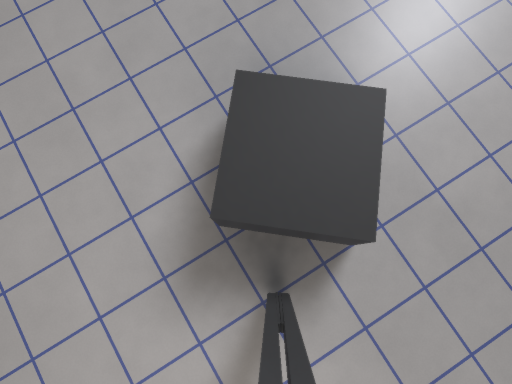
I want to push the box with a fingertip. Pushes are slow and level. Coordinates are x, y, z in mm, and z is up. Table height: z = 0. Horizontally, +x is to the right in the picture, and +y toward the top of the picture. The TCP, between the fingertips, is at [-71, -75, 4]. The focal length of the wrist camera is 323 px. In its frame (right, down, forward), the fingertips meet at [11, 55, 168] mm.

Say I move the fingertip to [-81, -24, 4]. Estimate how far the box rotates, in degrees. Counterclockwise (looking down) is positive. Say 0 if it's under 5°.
-14

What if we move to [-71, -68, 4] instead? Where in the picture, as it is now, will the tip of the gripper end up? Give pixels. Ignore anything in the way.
[277, 282]
